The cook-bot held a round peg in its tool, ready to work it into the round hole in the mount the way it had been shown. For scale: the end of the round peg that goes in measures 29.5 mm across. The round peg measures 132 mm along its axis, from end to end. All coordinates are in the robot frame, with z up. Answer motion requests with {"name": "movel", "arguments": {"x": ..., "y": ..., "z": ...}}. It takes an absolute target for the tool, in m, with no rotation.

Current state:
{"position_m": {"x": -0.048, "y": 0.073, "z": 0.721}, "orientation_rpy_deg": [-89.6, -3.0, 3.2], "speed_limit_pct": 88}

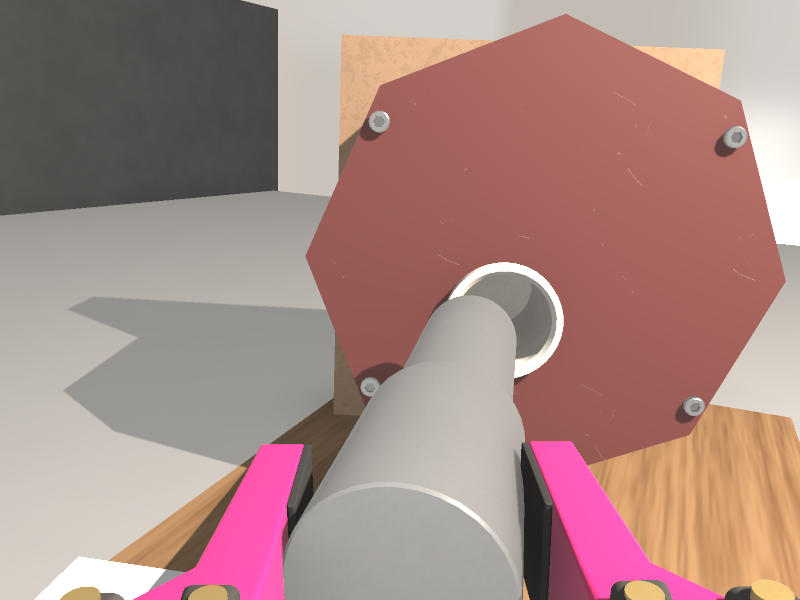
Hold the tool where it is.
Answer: {"name": "movel", "arguments": {"x": -0.048, "y": 0.073, "z": 0.721}}
